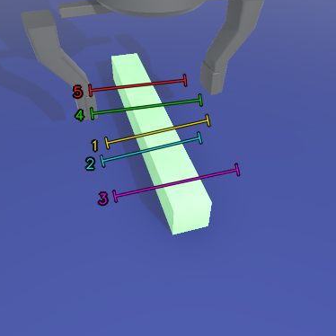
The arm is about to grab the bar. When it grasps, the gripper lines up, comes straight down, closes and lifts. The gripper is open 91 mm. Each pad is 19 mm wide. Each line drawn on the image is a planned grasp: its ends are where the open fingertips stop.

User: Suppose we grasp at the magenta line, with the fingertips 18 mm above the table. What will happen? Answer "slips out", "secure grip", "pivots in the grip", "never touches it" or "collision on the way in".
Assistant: secure grip
